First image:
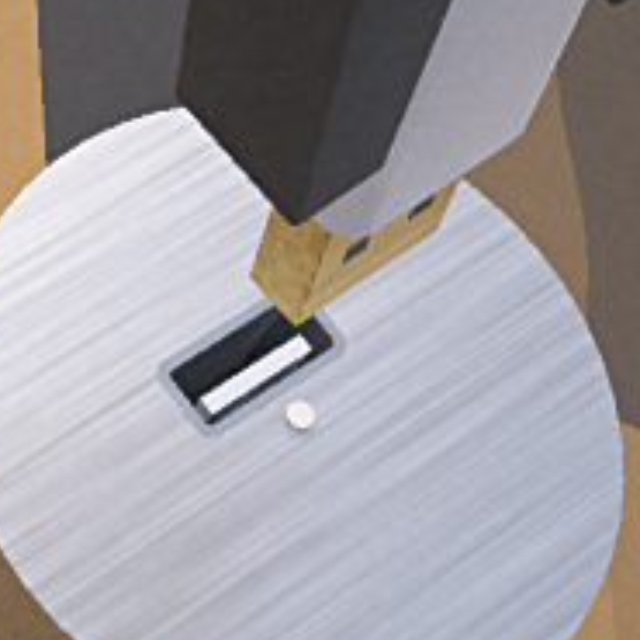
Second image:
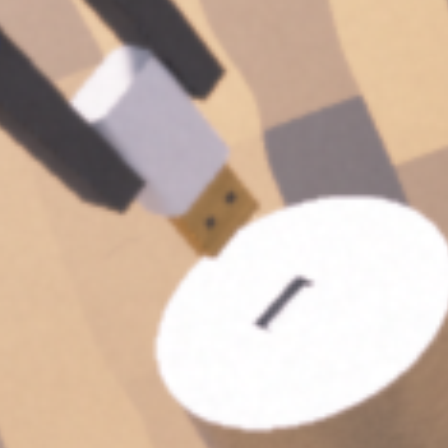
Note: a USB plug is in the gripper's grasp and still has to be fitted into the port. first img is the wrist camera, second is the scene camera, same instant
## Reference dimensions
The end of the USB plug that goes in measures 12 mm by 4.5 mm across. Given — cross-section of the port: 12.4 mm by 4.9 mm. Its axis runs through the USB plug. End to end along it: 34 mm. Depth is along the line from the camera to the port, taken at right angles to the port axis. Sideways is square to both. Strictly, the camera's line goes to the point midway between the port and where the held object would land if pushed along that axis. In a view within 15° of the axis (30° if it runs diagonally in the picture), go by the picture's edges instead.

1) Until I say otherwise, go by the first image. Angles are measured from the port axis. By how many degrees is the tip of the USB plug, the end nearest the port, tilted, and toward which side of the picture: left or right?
9° to the right

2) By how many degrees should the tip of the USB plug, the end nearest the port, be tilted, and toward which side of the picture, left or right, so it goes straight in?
9° to the left

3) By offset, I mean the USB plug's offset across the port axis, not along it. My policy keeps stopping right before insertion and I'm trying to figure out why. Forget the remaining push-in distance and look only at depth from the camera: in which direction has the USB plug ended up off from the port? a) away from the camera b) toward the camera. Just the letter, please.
b

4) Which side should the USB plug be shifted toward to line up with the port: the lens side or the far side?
the far side
